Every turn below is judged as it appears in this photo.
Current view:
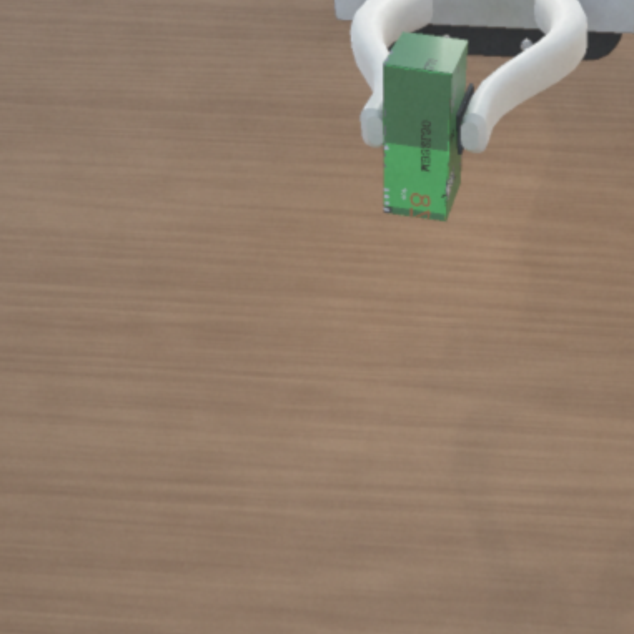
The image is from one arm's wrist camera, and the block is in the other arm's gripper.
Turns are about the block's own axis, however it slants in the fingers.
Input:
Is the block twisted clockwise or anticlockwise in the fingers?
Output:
Clockwise
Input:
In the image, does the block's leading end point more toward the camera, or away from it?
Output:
Toward
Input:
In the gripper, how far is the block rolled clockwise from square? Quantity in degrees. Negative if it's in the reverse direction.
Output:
5
